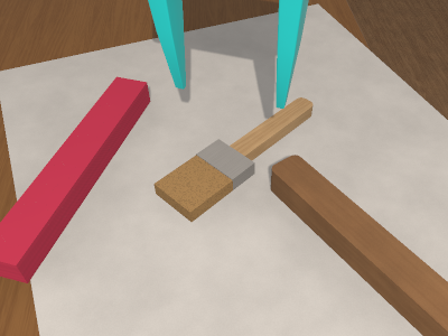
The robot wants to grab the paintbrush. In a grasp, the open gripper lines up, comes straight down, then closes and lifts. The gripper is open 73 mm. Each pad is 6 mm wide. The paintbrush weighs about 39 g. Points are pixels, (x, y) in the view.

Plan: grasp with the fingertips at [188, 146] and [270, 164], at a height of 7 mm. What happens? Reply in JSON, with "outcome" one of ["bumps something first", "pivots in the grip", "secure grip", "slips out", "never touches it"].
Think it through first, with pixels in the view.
Way in: clear.
The fingers overlap it by 6 mm from their tips.
Width at the pads: 36 mm
Once gripped, the pads press on it about 25° from head-on.
Weight: about 39 g
Center of mass: [235, 157], 4 mm horizontally from the middle of where it's gripped
The pads can hold that.
Answer: {"outcome": "secure grip"}
